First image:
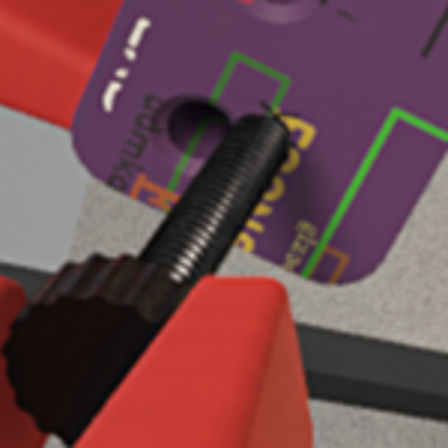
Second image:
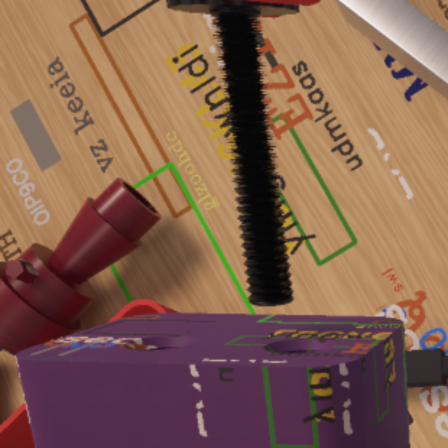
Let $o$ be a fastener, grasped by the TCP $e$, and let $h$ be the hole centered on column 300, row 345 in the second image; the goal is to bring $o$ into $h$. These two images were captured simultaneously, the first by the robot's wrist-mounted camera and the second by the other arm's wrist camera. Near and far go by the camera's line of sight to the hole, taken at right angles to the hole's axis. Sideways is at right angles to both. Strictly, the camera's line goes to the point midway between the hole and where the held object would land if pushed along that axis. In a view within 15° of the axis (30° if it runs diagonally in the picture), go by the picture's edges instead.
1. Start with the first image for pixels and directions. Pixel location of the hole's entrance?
(197, 136)
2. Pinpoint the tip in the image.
(261, 140)
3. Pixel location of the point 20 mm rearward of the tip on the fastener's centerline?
(174, 269)
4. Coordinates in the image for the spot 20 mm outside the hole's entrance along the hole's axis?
(126, 268)
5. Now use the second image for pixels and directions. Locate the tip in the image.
(271, 301)
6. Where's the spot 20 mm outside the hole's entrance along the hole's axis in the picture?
(281, 144)
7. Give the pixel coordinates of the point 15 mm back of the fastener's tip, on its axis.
(253, 157)
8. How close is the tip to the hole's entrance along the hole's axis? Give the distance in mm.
3.9 mm
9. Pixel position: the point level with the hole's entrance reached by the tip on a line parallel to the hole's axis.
(275, 336)
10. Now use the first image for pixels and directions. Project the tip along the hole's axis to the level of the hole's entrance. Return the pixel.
(271, 117)
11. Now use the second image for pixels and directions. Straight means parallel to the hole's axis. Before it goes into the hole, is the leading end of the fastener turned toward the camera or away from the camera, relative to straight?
away
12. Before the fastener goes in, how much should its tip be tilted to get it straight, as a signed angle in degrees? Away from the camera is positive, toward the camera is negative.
-4°
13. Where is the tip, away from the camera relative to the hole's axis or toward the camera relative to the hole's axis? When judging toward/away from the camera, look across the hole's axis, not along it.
Away
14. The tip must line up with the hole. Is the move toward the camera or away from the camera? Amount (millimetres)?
Toward, 5.8 mm
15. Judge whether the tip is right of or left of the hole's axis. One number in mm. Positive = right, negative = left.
-2.5
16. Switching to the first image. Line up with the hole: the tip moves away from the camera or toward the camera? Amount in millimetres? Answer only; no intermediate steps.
Away, 4.5 mm
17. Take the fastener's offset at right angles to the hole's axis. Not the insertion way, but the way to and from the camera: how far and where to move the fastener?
4.5 mm farther from the camera
